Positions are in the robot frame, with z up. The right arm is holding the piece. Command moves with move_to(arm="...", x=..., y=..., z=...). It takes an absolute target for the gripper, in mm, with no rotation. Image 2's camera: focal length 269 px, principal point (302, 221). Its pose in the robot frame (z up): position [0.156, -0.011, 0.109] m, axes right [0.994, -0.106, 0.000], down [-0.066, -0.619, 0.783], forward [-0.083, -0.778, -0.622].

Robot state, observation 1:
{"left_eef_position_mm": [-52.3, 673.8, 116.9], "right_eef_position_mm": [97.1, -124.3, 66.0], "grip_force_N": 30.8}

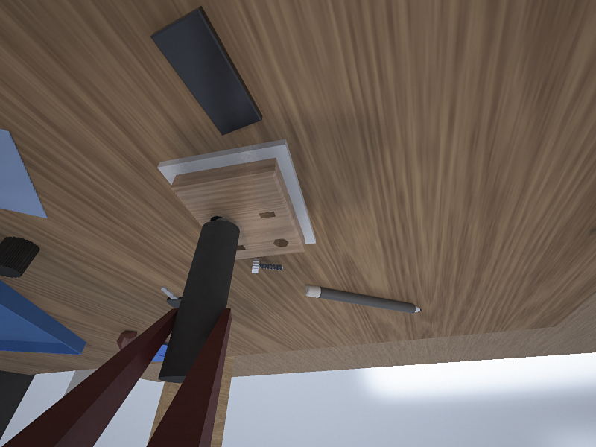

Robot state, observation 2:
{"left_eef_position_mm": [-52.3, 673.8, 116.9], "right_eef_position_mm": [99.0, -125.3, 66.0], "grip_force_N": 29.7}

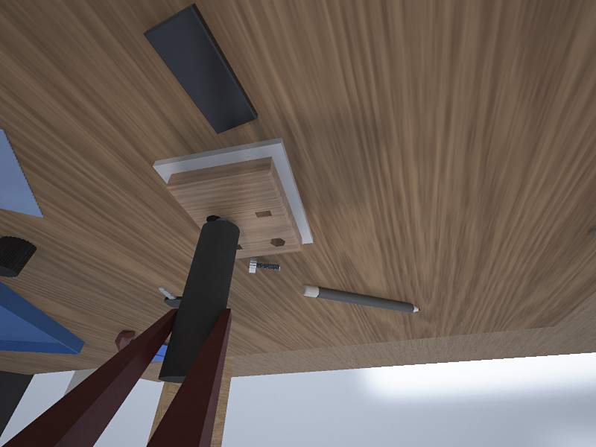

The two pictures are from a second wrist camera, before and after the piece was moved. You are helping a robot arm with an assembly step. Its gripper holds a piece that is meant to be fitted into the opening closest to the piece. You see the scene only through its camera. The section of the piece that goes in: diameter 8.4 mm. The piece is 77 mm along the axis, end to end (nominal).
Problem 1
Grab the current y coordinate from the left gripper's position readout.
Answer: 673.8 mm
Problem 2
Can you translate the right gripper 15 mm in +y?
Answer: move_to(arm="right", x=99.0, y=-110.3, z=66.0)
